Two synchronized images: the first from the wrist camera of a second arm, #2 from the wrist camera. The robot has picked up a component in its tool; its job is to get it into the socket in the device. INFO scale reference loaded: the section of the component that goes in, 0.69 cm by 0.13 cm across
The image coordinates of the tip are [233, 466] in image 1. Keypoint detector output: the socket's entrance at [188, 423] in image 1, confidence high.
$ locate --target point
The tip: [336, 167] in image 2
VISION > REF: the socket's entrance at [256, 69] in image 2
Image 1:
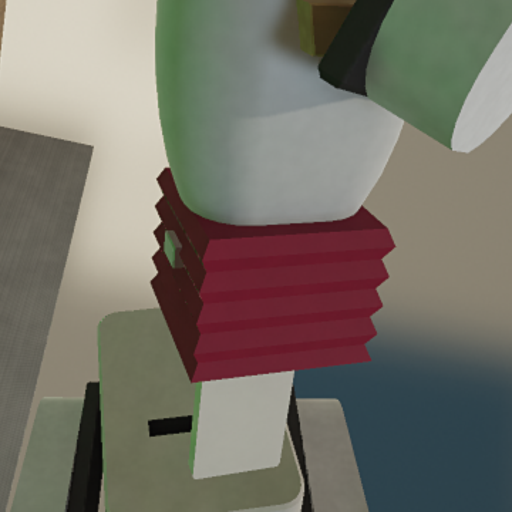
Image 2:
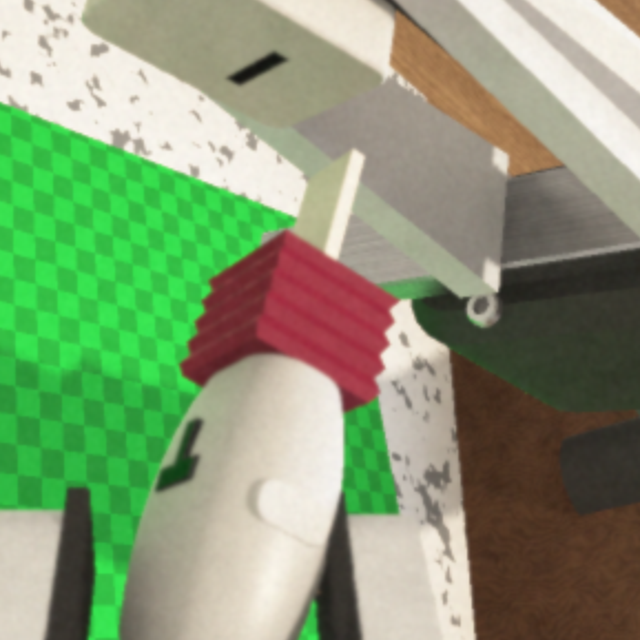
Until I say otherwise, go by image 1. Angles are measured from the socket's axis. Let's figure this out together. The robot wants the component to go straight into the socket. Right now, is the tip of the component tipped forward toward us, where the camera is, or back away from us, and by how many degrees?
Forward toward us, 12 degrees.
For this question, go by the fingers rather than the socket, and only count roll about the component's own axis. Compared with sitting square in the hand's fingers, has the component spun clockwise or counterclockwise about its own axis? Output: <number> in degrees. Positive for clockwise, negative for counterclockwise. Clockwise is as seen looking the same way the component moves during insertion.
31
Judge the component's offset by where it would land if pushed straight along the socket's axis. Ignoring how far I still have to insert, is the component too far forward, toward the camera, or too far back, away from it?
It's too far forward.
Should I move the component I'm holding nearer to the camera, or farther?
I should move it farther.
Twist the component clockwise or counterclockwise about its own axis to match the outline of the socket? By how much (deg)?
7 degrees clockwise
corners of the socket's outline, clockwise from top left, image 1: [147, 420], [226, 410], [230, 427], [149, 437]
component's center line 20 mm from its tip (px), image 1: [263, 233]
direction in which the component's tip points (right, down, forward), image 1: [-0.07, 0.92, 0.38]
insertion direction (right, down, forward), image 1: [0.00, 0.82, 0.57]
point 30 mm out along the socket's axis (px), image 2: [191, 392]
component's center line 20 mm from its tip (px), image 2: [281, 359]
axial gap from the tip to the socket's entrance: 6.7 mm
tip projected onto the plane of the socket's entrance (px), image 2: [345, 103]
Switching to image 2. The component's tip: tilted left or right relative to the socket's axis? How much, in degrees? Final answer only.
6 degrees right
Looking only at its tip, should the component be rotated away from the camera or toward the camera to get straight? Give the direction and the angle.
Toward the camera, 11°
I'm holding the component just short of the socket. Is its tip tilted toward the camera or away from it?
Away from the camera.
